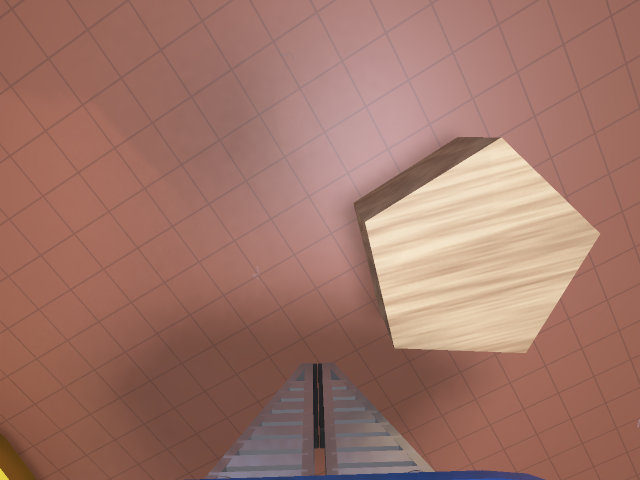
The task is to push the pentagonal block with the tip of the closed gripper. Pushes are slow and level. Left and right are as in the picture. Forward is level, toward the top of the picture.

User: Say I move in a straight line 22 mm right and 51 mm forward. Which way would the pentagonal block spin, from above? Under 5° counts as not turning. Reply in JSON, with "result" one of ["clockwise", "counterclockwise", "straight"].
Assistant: {"result": "clockwise"}

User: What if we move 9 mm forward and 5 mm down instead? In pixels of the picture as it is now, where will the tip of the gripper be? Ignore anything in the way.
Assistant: (317, 338)
